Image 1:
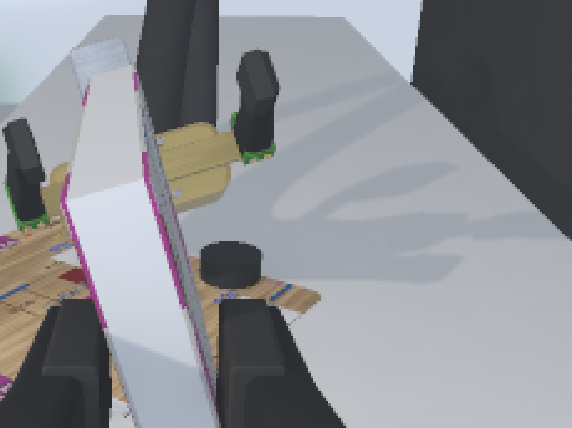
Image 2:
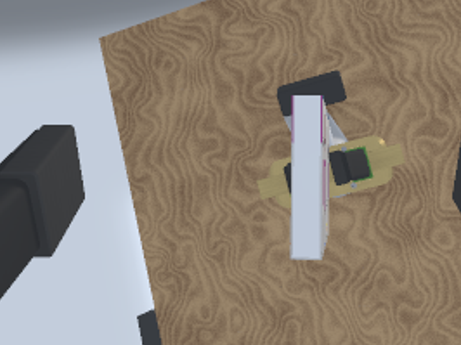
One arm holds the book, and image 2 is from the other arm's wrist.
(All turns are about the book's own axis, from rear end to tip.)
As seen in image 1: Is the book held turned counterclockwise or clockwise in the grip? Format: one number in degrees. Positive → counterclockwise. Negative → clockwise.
15
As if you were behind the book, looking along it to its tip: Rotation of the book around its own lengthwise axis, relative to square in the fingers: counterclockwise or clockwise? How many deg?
counterclockwise, 15°
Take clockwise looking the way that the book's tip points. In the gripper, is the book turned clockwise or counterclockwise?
counterclockwise
